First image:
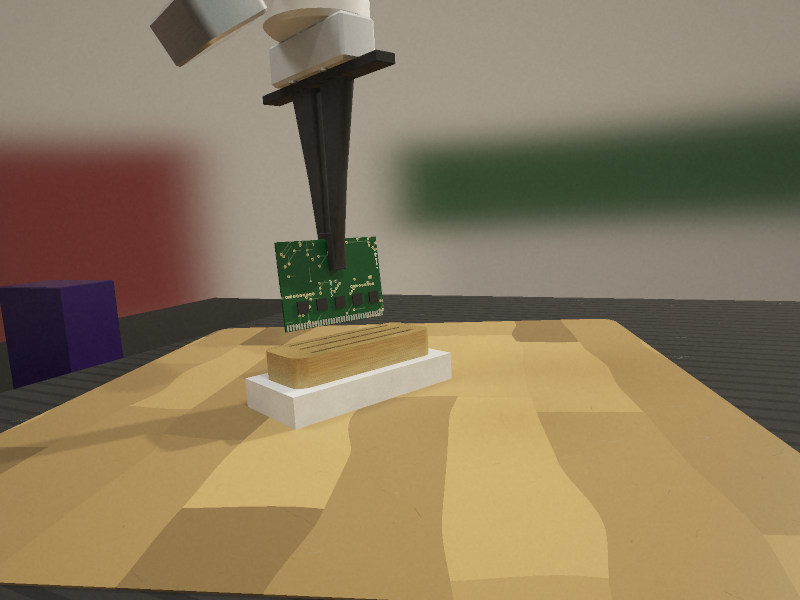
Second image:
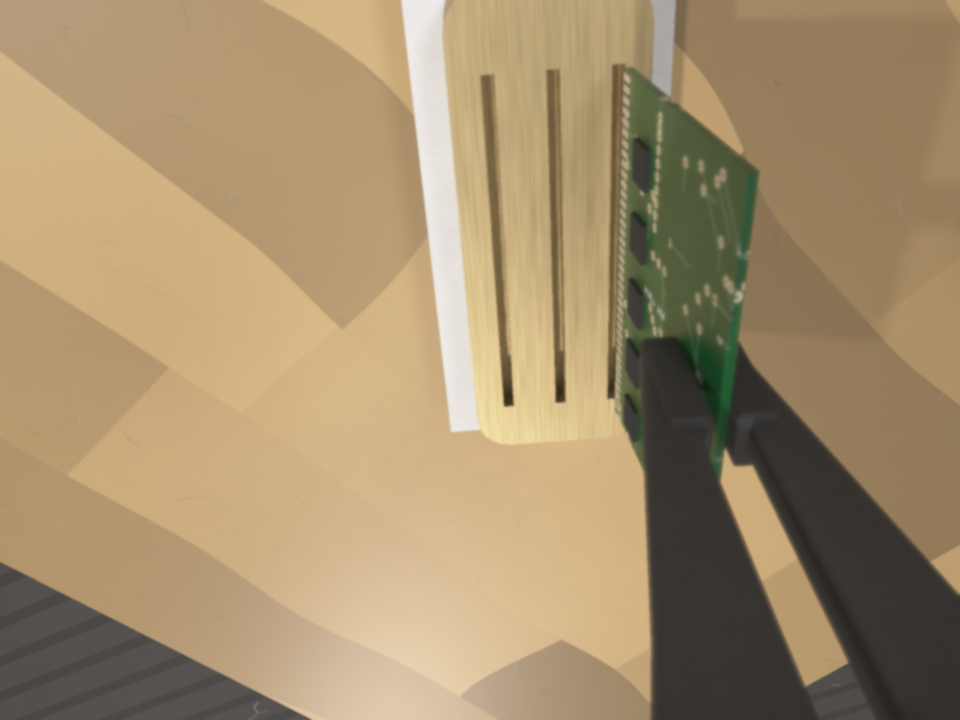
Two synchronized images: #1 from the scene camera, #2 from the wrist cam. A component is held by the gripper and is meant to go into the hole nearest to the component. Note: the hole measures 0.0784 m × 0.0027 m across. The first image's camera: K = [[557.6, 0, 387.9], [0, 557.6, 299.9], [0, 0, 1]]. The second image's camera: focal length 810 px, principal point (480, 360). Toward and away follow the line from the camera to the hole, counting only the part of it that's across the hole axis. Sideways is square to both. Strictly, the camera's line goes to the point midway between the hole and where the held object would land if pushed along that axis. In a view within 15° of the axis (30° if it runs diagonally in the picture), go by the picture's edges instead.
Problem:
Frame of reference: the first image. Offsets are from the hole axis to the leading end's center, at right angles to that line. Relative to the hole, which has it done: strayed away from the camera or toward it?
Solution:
toward
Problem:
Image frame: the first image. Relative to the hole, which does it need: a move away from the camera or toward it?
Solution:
away
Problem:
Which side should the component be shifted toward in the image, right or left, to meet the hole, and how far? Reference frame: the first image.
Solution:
Right, 2 mm
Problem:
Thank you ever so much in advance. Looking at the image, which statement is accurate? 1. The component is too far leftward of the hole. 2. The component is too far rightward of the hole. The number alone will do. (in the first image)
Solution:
1
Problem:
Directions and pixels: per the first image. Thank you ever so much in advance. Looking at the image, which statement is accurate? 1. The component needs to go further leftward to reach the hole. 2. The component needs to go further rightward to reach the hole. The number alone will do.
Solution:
2
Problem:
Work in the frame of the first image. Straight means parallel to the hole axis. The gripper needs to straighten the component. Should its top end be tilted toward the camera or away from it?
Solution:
toward
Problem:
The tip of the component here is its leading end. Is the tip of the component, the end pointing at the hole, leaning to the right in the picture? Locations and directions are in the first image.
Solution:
Yes
